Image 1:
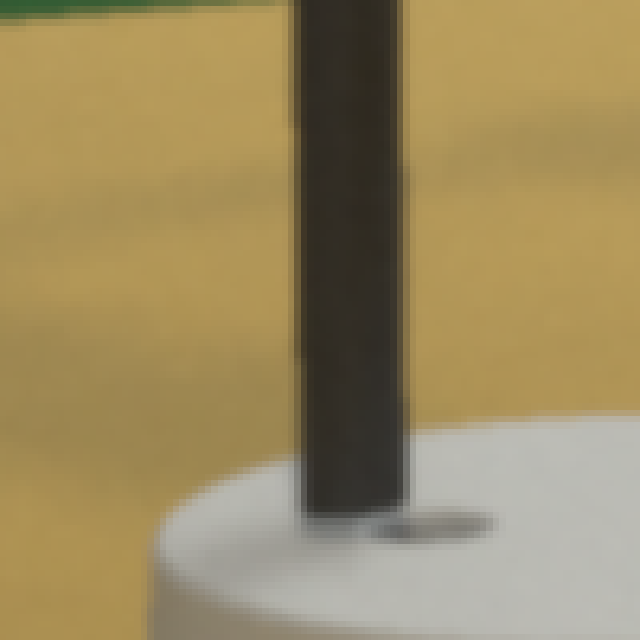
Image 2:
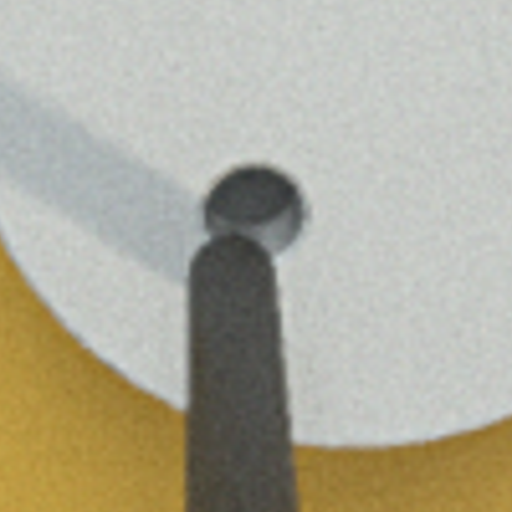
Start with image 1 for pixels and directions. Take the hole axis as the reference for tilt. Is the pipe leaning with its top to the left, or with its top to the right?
Top to the left
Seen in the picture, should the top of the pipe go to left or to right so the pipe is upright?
right
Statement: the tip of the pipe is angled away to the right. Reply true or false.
true
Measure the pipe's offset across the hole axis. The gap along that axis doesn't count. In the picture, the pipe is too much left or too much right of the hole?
Too much left
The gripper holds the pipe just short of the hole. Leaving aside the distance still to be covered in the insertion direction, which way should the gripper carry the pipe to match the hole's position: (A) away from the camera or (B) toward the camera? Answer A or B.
A
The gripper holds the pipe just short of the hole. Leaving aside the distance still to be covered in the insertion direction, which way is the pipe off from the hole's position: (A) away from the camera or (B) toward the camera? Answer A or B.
B
